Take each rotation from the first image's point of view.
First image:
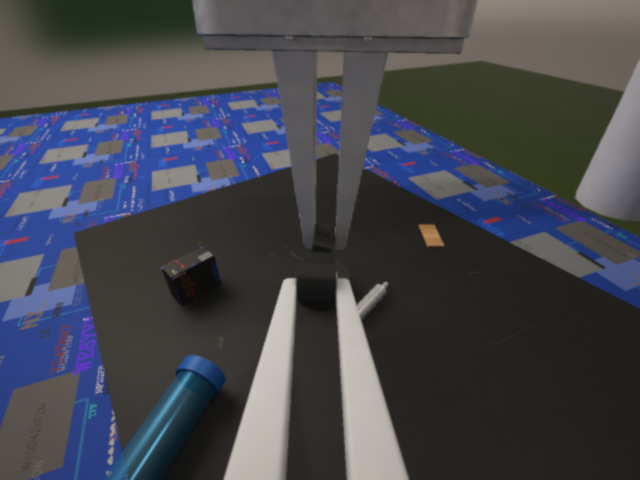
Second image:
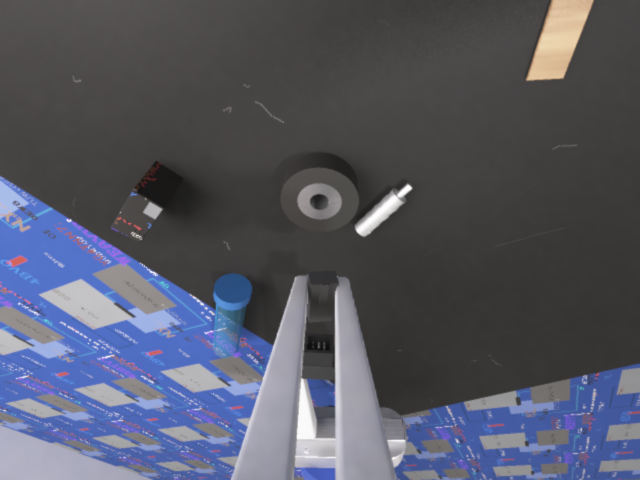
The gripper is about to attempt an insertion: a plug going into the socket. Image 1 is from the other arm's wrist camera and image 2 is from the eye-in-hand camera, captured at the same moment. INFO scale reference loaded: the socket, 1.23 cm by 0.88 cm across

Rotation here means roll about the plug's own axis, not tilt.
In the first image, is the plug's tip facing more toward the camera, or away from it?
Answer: toward
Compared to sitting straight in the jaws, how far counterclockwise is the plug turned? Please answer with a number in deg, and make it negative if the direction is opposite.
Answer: -11
